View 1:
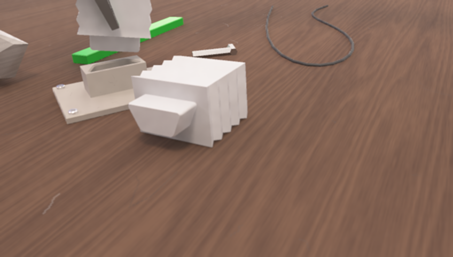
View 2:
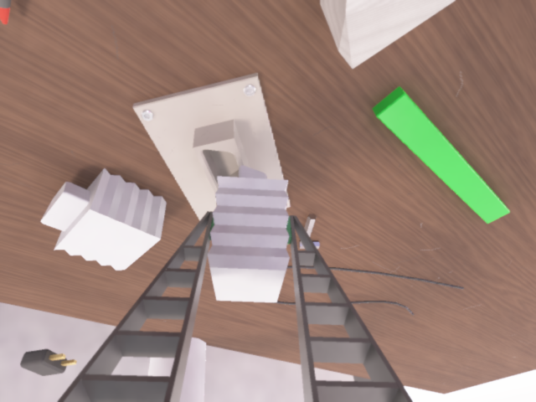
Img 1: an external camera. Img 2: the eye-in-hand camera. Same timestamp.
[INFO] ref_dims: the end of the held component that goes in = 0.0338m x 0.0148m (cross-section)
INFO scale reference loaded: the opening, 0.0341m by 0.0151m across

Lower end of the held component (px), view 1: [115, 47]
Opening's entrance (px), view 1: [112, 64]
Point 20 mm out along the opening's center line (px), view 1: [107, 35]
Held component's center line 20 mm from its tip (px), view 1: [115, 20]
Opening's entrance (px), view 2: [225, 171]
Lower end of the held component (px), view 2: [252, 184]
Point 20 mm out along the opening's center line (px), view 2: [225, 198]
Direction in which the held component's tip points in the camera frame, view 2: [0.02, -0.84, 0.55]
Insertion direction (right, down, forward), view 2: [-0.09, -0.74, 0.67]
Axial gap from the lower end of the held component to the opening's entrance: 7.5 mm
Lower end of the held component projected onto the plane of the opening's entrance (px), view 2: [251, 175]
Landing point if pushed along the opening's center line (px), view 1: [117, 58]
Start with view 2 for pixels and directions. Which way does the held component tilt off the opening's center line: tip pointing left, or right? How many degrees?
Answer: 6 deg right
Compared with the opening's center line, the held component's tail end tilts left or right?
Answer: Left
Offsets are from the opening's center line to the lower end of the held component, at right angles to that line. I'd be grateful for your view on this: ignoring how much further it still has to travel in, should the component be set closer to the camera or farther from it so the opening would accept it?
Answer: closer
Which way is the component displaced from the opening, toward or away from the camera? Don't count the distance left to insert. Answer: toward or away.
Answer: away
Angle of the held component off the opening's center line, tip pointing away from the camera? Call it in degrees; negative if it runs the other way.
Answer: -10
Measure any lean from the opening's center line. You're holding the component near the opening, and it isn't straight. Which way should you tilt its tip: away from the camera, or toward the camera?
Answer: away
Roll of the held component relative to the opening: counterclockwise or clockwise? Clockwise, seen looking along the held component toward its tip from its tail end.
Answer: Clockwise
